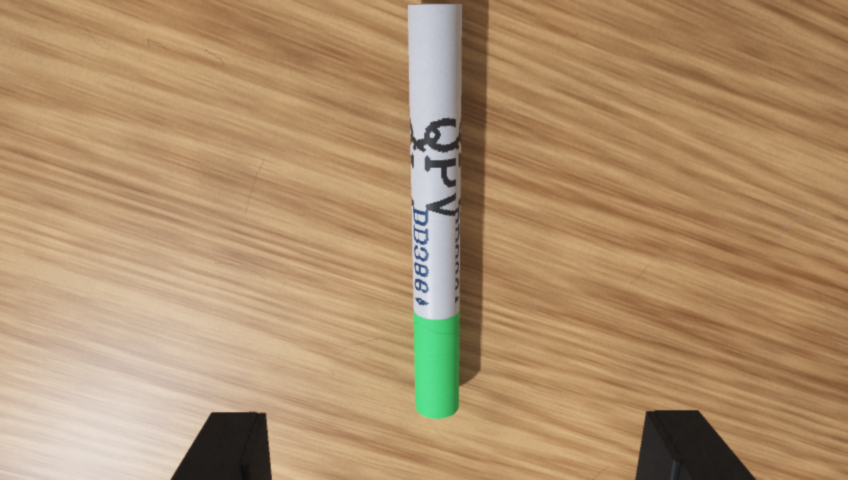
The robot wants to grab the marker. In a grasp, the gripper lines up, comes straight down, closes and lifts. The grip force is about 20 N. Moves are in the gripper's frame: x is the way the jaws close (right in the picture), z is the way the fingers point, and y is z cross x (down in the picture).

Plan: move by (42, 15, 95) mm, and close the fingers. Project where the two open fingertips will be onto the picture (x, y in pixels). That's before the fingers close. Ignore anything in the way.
(445, 308) and (660, 308)

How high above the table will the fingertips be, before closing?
5 mm

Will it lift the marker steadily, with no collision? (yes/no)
no

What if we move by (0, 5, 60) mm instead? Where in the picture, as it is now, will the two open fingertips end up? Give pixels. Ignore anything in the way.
(312, 330) and (570, 330)

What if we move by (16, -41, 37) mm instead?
(357, 207) and (676, 209)

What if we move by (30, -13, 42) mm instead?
(415, 305) and (706, 305)

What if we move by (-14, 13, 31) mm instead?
(243, 413) and (539, 412)

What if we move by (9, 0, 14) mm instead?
(322, 409) and (657, 408)
